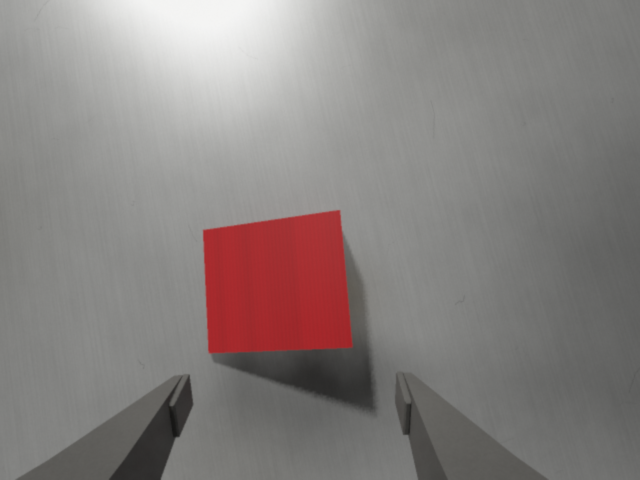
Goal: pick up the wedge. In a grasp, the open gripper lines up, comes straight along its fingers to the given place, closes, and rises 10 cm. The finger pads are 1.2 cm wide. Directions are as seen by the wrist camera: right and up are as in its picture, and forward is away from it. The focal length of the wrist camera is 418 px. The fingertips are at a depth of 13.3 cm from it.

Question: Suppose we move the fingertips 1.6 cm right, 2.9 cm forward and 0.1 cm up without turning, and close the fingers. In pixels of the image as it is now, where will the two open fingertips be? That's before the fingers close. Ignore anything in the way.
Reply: (256, 359) and (422, 357)

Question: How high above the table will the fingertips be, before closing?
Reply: 1.4 cm

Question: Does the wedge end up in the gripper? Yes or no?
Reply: No

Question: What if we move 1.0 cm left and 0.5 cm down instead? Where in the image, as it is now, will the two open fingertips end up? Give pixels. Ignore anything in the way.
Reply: (160, 403) and (363, 401)

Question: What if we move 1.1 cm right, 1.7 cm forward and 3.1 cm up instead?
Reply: (237, 287) and (417, 284)

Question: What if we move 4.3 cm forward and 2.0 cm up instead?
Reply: (223, 306) and (377, 304)
